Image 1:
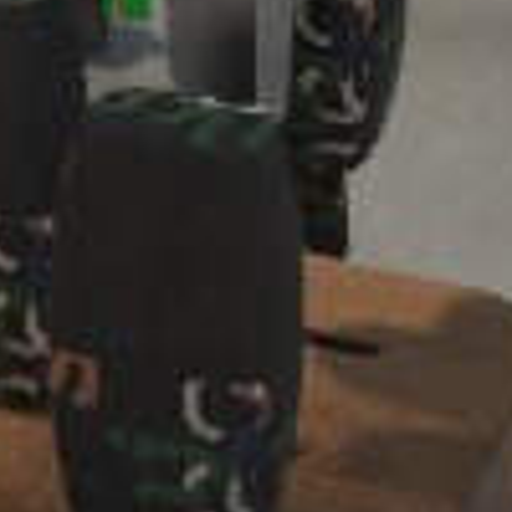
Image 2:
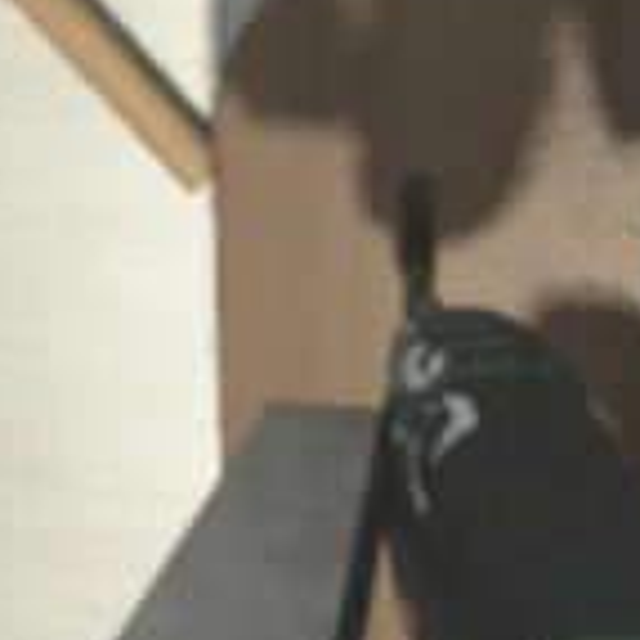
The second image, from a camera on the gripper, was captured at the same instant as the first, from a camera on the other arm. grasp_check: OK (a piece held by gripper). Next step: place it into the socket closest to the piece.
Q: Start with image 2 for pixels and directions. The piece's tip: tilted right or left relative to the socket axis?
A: left
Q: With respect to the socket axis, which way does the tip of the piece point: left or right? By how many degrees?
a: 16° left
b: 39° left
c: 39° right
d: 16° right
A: a
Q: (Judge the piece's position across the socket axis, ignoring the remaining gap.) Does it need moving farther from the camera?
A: No.
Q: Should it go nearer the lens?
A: Yes
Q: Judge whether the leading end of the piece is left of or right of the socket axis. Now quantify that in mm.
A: right, 0.6 mm
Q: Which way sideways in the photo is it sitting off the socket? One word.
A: right
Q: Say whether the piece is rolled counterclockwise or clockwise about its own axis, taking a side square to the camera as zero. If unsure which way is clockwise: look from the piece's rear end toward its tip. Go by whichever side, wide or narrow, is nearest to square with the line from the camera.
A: clockwise
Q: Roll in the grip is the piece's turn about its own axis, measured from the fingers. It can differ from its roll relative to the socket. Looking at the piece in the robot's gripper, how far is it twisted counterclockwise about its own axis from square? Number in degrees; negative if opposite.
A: -2
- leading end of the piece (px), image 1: (306, 247)
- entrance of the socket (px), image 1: (330, 340)
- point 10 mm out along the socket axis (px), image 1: (336, 229)
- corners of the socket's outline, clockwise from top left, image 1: (289, 326), (381, 344), (373, 355), (280, 337)
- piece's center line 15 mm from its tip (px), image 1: (295, 98)
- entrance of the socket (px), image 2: (419, 232)
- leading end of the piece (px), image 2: (412, 317)
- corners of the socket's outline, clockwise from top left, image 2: (405, 175), (436, 177), (431, 288), (402, 286)
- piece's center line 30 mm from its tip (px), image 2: (524, 570)
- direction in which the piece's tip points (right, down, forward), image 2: [-0.22, -0.51, 0.83]
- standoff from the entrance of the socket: 8.1 mm
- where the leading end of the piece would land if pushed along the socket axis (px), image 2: (422, 265)
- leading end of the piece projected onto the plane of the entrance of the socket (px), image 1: (302, 336)
